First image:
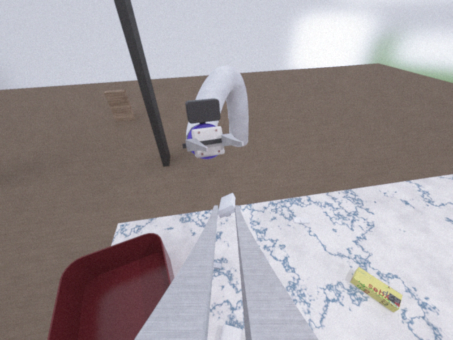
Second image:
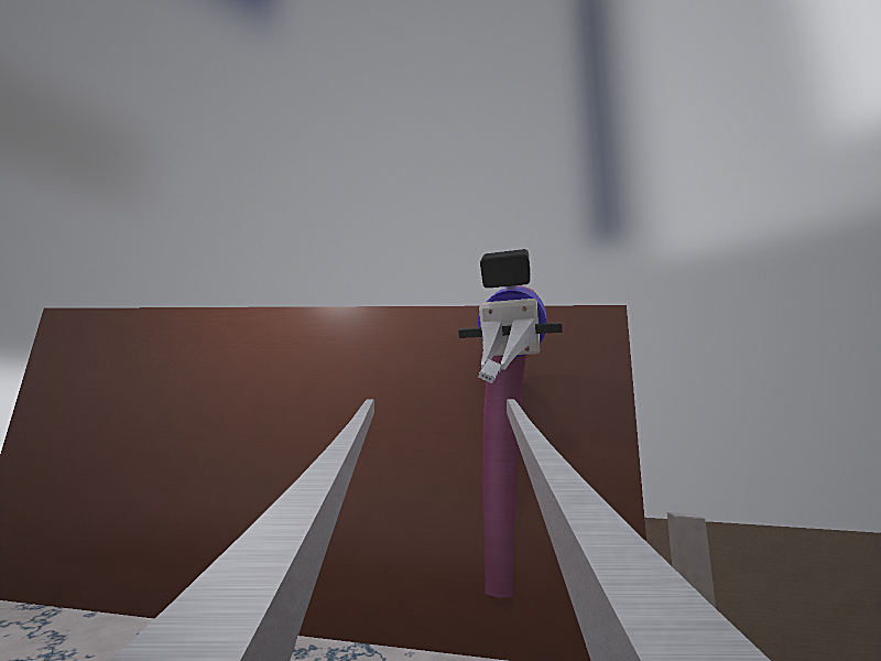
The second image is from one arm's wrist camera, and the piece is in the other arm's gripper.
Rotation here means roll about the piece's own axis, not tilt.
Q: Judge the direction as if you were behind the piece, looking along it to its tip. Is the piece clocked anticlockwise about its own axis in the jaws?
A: yes
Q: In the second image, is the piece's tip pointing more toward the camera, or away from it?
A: toward
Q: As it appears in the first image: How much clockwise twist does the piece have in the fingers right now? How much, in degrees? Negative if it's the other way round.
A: -26
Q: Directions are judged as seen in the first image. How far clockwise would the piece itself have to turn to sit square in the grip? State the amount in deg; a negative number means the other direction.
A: 26
